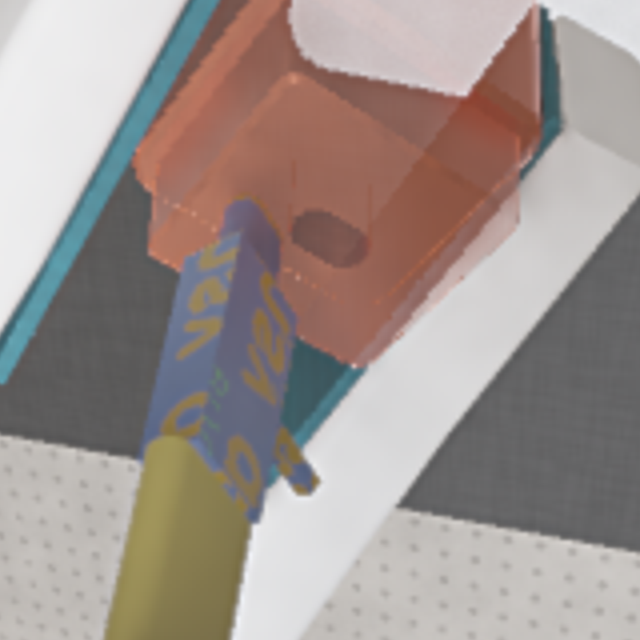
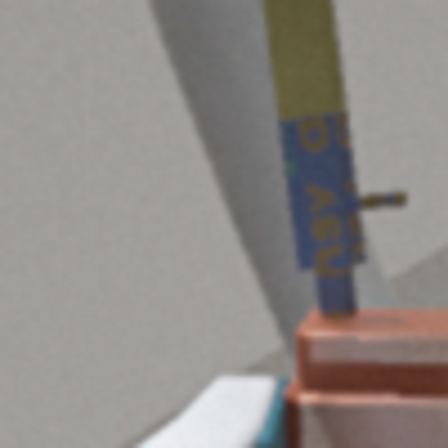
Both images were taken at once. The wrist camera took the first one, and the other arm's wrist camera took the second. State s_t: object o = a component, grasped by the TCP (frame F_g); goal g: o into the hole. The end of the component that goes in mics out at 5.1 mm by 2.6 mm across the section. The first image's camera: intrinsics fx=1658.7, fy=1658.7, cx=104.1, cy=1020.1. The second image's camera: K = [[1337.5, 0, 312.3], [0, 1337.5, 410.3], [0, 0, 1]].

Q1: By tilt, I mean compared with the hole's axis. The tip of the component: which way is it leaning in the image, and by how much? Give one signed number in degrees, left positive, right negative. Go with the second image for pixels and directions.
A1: -7.4°

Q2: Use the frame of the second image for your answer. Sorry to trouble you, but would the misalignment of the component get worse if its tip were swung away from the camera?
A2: No

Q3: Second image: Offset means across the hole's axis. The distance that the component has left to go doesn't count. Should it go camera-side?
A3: No.

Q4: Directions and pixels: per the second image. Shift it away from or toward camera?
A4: Away

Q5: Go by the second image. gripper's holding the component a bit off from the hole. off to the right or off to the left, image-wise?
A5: to the left
